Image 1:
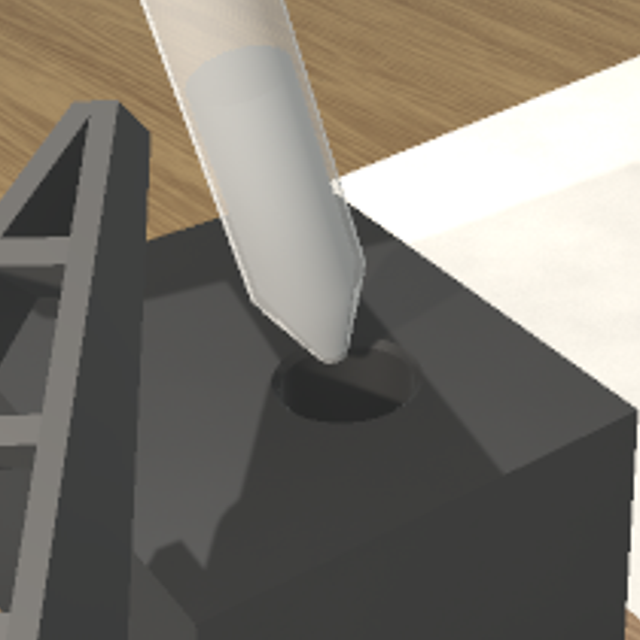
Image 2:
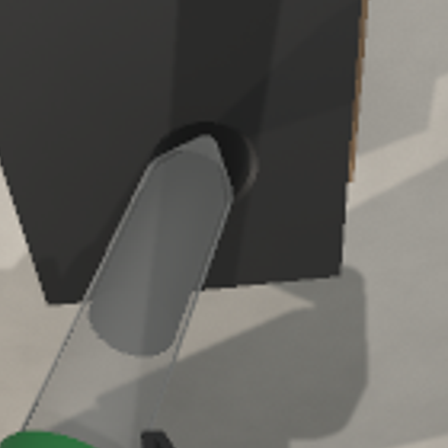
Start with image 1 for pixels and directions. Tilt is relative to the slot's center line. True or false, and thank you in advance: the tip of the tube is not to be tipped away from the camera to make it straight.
True

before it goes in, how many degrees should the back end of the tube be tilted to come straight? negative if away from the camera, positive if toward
-7°

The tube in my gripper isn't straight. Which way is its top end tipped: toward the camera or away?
Toward the camera.

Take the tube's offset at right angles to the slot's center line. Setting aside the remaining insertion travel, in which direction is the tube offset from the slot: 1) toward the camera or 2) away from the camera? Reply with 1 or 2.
2

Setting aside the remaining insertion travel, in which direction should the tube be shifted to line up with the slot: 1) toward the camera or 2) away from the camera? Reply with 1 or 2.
1

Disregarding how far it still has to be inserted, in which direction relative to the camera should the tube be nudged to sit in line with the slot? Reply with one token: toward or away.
toward

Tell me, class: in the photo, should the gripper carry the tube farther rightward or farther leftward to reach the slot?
It should carry it farther rightward.

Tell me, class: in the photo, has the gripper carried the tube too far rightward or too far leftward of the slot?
It has carried it too far leftward.

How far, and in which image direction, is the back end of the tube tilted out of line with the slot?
13° to the left

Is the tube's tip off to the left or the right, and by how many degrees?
The right, 13°
